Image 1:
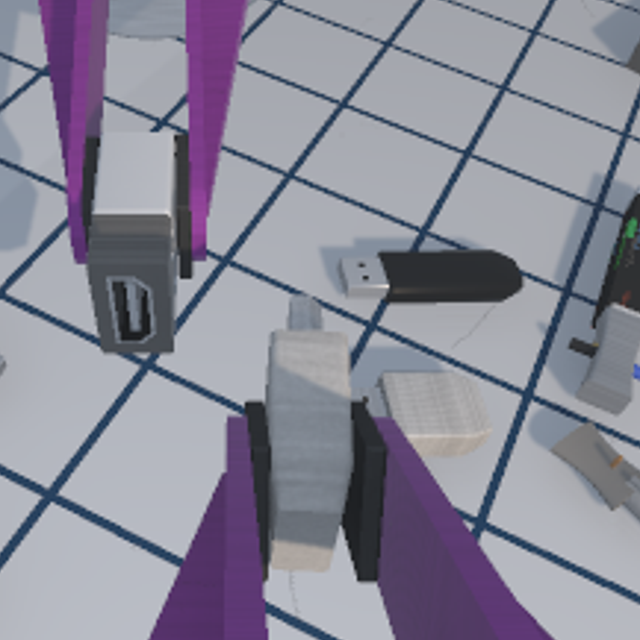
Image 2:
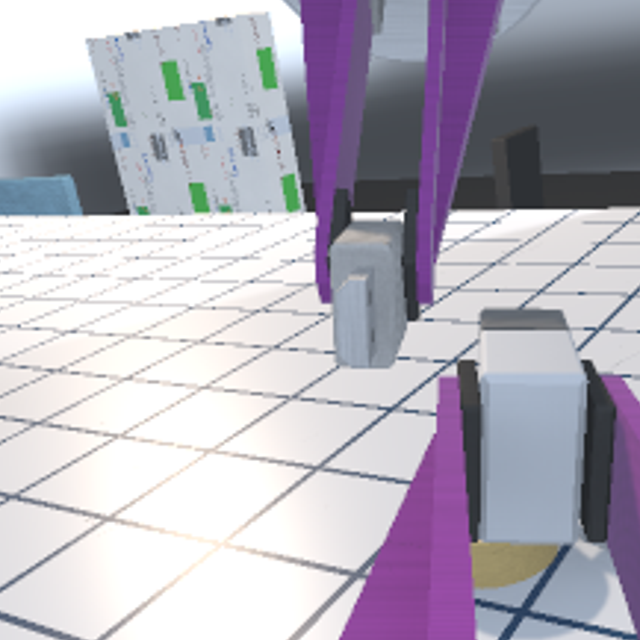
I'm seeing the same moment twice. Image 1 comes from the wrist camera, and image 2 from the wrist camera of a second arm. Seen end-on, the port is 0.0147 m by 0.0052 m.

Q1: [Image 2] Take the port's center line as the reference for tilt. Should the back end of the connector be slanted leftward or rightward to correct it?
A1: It should be slanted leftward.
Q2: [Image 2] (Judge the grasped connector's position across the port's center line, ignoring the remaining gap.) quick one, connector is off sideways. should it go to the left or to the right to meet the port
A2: to the right
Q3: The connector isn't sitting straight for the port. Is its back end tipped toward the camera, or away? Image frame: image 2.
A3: Toward
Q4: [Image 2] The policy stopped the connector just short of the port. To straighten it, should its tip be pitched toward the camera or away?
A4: Its tip should be pitched toward the camera.
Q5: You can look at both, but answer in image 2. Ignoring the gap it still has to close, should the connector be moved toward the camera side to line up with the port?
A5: No
